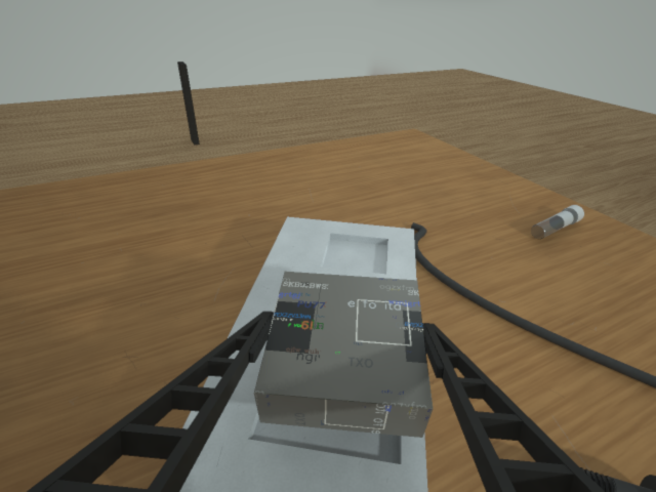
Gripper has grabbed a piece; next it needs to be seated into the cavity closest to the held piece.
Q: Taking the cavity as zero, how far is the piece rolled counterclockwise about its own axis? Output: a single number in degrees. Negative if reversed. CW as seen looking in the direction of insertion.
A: 4
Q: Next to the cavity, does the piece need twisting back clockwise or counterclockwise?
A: clockwise
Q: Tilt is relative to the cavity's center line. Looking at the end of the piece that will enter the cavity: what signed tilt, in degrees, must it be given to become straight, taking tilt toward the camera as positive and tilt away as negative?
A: 6°
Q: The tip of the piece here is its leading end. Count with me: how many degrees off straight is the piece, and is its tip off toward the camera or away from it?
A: 6 degrees, away from the camera.
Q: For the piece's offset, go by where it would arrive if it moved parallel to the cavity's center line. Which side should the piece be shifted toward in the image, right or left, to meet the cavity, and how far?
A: Left, 4.0 mm
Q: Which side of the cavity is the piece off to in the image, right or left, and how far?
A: Right, 4.0 mm
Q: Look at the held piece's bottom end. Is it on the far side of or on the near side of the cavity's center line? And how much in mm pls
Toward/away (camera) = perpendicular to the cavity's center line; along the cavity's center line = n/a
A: 0.8 mm to the near side
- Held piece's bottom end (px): [344, 360]
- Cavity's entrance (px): [333, 386]
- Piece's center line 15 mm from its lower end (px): [346, 337]
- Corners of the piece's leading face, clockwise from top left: [287, 302], [410, 311], [422, 437], [260, 422]
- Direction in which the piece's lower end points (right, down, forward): [-0.01, 0.77, 0.64]
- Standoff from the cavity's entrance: 18.4 mm
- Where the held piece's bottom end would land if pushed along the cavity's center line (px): [342, 388]
